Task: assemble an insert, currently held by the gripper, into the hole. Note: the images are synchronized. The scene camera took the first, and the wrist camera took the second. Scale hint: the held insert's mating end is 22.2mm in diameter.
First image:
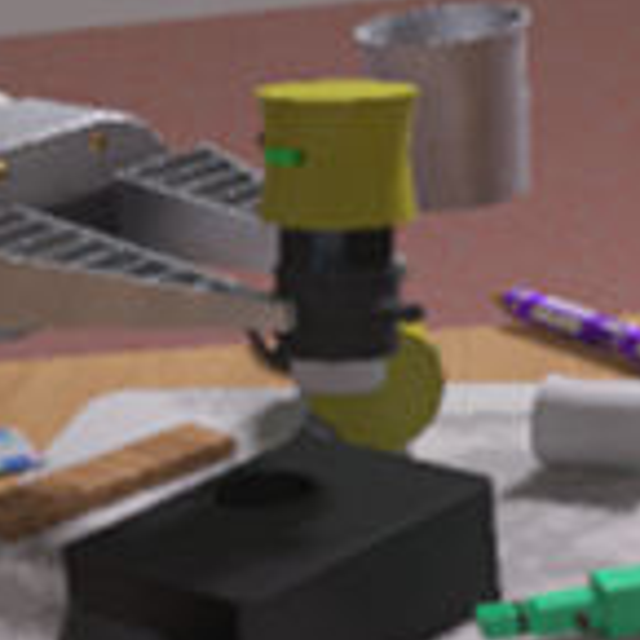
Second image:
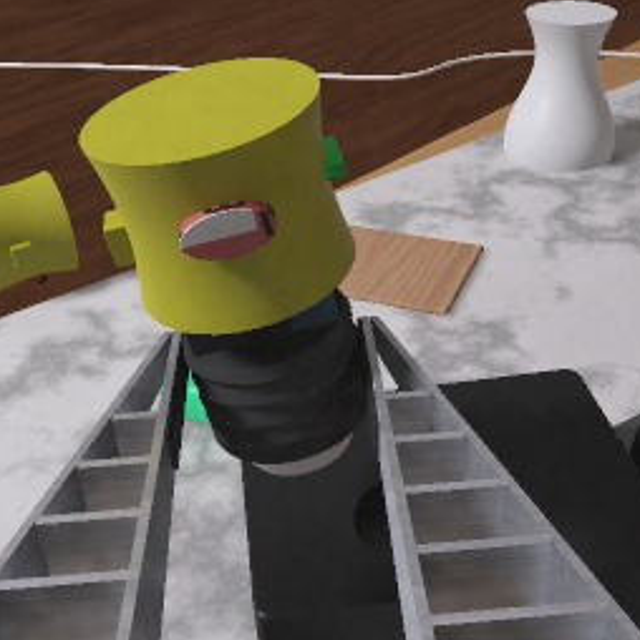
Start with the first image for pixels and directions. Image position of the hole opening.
(265, 490)
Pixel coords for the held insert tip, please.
(336, 383)
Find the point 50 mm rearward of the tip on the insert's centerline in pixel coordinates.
(336, 175)
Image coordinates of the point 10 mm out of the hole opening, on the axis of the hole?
(261, 451)
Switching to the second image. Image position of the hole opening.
(414, 517)
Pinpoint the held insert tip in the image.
(300, 436)
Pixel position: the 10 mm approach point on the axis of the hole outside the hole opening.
(414, 481)
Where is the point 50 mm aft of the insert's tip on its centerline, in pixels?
(233, 218)
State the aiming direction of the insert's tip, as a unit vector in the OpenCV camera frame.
[0.19, 0.80, 0.58]
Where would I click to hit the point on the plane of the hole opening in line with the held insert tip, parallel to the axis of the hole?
(306, 512)
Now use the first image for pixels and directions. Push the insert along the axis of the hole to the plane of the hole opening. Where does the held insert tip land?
(344, 464)
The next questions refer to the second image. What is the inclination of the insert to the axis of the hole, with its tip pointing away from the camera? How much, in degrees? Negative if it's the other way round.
2
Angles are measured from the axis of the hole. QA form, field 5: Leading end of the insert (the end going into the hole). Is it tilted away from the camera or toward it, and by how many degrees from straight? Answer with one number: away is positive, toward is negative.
2°
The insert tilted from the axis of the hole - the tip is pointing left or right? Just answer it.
right
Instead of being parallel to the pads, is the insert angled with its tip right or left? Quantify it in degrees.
right, 9°
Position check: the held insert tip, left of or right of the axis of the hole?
left
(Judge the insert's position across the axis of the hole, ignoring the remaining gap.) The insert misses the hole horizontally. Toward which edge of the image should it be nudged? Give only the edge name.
right
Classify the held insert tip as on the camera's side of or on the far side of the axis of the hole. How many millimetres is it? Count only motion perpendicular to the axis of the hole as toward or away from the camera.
far side, 2.5 mm
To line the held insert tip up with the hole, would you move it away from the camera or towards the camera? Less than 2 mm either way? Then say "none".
towards
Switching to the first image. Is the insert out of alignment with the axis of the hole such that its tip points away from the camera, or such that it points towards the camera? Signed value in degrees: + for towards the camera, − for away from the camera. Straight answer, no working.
7
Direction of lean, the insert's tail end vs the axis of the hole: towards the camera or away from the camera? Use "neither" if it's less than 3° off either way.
away
